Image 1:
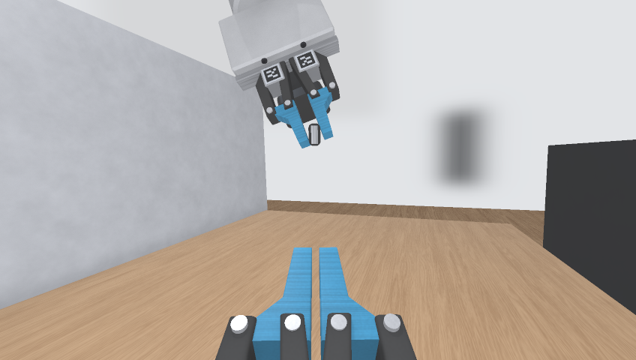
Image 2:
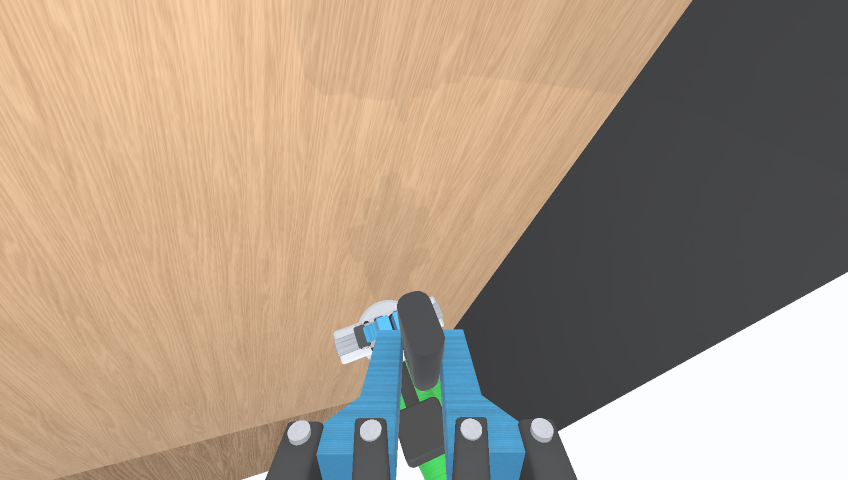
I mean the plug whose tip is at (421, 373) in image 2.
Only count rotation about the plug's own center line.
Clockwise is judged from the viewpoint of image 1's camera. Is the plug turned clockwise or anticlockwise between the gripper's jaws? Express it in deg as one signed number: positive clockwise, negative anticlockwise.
+19

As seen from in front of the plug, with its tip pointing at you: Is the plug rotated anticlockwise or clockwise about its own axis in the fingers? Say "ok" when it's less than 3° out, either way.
Clockwise
